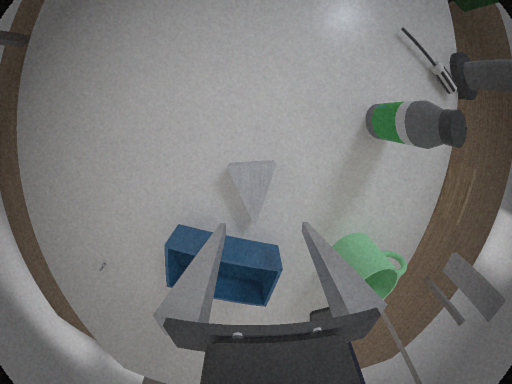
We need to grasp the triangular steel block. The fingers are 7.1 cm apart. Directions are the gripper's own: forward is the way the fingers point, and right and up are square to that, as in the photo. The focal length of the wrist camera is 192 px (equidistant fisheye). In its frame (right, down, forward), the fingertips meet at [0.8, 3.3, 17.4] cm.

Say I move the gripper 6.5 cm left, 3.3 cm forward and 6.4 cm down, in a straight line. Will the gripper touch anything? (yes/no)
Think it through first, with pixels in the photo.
Path of the gripper's tip: [264, 227] to [209, 257]
Height above the table: 5.6 cm to 2.3 cm
After 4.8 cm, a finger hits the tray at [195, 252].
Answer: yes
